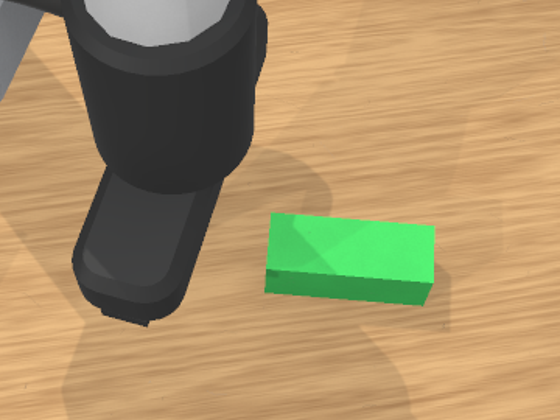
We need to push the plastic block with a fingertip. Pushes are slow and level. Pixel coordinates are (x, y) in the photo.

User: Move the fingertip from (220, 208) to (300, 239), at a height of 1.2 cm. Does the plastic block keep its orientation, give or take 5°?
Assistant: Yes.
